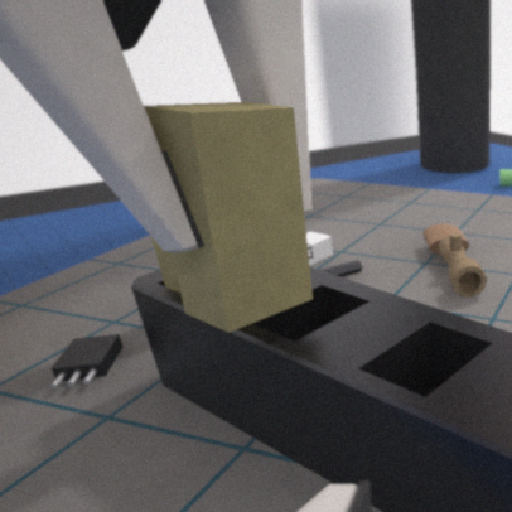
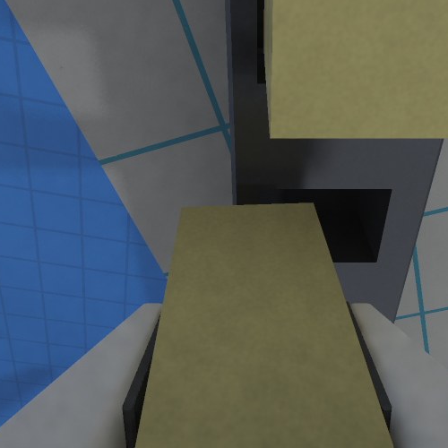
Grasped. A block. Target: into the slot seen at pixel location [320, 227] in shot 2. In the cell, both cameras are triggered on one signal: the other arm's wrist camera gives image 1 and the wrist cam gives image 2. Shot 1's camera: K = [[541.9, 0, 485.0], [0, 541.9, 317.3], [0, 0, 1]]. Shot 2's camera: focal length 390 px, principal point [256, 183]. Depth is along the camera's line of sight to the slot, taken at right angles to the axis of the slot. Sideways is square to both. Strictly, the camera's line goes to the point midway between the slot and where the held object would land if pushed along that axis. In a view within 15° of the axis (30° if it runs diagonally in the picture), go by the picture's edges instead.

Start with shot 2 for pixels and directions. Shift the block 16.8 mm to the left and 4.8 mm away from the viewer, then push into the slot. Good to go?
No. That move goes the wrong way. Swing the block's back end 3° to the left, pivoting on its tip. Move the block 16.8 mm to the right and 4.8 mm away from the viewer. Then push it straight in.
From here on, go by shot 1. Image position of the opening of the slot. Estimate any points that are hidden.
[309, 310]
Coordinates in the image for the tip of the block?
[251, 306]
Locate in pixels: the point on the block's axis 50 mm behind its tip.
[222, 118]
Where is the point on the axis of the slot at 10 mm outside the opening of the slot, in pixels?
[305, 281]
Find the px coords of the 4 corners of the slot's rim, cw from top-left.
[243, 320], [322, 284], [370, 301], [294, 341]
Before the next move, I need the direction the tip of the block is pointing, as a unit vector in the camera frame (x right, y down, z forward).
[-0.04, 0.90, 0.43]
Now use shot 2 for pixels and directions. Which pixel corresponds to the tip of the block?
[248, 240]
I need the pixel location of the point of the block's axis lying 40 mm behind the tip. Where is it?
[260, 430]
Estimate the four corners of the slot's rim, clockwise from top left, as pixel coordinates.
[256, 188], [392, 188], [376, 262], [256, 262]
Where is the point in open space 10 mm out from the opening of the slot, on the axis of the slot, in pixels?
[326, 255]
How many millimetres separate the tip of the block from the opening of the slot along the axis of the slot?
8.0 mm
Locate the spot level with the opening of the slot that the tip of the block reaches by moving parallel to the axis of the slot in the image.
[249, 218]
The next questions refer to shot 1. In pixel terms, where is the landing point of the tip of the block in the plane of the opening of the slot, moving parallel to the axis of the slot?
[256, 330]
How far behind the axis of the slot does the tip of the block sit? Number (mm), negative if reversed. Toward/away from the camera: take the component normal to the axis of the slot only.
-7.7
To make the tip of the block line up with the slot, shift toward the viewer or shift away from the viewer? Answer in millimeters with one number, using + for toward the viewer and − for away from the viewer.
-7.7
